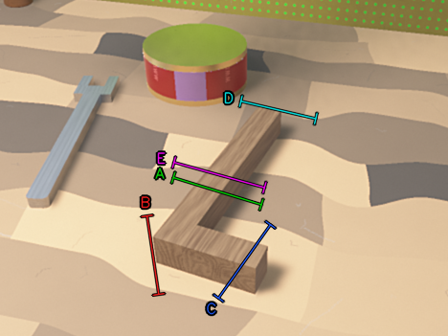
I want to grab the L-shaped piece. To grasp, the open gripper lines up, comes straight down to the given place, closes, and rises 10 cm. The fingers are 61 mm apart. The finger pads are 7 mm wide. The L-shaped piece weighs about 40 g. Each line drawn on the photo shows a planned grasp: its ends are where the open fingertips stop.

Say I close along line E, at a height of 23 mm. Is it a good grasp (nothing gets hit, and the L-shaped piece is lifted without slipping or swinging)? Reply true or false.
false
